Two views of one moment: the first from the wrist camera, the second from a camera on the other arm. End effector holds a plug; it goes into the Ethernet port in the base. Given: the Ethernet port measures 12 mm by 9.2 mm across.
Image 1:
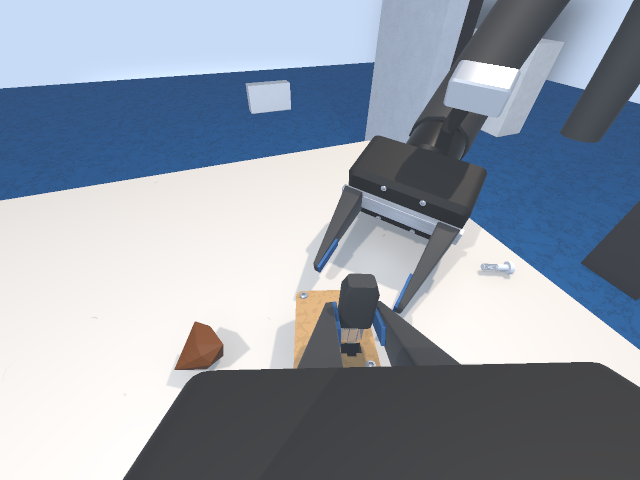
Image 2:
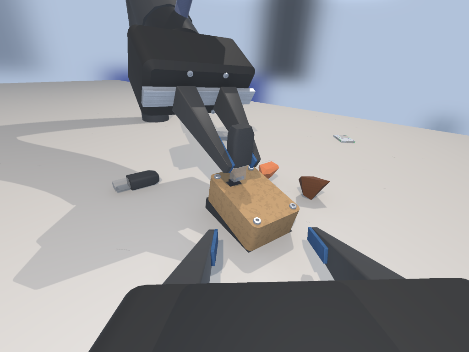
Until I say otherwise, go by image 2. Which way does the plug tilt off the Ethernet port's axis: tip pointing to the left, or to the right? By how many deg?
Right, 5.8 degrees
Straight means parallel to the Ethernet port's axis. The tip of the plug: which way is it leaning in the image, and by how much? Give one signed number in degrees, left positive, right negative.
-5.8°
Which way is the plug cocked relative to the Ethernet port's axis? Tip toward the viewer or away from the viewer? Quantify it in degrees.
Toward, 3.1 degrees
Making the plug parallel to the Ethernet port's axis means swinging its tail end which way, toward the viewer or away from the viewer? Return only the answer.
Toward
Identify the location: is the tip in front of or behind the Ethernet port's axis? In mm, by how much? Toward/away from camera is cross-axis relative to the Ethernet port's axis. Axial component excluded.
In front, 2.8 mm
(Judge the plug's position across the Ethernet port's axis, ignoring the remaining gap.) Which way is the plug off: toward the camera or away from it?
Toward the camera, 2.8 mm.
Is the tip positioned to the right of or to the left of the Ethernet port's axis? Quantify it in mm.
Right, 2.4 mm
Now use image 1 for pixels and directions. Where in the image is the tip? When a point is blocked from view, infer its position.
x=350, y=335
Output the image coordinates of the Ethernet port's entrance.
x=350, y=348
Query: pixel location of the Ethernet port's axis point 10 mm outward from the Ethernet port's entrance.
x=351, y=336
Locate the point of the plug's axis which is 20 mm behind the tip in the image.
x=355, y=313
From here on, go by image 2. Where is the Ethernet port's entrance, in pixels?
x=233, y=182
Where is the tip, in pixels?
x=237, y=179
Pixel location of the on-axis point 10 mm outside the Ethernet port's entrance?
x=235, y=173
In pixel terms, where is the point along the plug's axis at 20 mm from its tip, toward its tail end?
x=239, y=157
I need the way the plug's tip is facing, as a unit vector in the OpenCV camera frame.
[-0.06, 0.84, 0.53]
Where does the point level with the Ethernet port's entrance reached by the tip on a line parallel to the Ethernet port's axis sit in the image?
x=236, y=185
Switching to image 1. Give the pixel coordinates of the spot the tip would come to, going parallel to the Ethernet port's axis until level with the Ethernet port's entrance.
x=349, y=342
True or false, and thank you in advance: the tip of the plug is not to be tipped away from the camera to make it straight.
True
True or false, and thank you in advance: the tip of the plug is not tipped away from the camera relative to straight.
False
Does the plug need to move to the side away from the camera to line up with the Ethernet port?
No
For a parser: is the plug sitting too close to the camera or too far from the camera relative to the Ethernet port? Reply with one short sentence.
It is too far from the camera.
